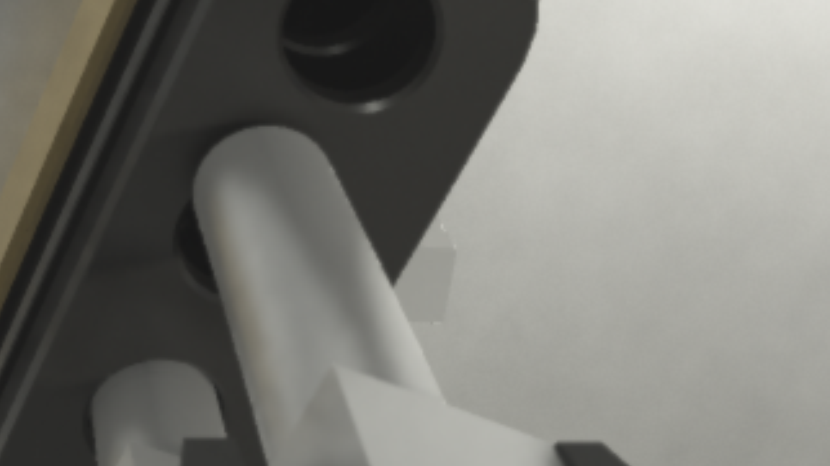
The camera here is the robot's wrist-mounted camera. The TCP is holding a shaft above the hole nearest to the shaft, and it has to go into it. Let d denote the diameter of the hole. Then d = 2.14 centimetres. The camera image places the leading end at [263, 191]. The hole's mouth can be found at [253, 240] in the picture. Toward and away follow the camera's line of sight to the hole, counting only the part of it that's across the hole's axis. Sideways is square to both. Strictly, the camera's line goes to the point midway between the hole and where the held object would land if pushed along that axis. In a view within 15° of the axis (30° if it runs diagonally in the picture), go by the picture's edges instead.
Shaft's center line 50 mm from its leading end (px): [344, 398]
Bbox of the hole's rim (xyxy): [179, 173, 325, 303]
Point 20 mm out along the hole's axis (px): [278, 313]
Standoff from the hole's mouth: 2.8 mm
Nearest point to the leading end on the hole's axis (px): [256, 249]
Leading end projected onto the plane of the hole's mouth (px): [260, 182]
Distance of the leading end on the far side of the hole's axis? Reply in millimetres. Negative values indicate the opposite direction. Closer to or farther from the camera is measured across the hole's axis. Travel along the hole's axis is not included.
-8.5
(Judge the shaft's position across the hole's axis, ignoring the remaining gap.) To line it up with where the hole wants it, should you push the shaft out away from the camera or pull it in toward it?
Push out
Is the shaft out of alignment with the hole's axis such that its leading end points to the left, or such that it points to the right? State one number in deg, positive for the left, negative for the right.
0.1
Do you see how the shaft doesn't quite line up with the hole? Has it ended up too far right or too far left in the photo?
It's ended up too far right.
